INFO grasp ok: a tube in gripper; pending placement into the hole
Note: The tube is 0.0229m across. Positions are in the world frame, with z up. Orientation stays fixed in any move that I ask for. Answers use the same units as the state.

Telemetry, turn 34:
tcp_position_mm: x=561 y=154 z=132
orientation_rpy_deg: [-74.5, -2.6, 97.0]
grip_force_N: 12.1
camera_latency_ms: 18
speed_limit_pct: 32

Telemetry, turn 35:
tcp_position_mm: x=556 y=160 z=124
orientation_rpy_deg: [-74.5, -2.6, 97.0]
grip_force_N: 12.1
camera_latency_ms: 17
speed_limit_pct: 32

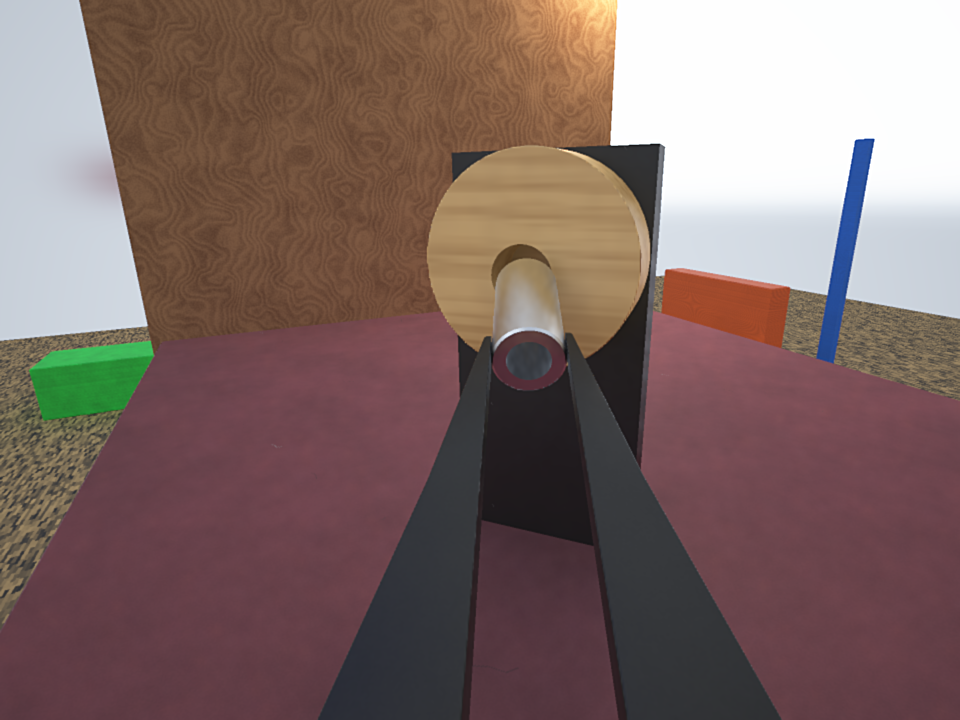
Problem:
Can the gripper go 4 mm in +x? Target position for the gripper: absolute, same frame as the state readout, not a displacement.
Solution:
x=560 y=160 z=124
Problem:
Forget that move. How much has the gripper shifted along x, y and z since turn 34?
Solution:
x=-5 y=6 z=-8
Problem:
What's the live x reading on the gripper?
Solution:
556 mm
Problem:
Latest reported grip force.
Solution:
12.1 N
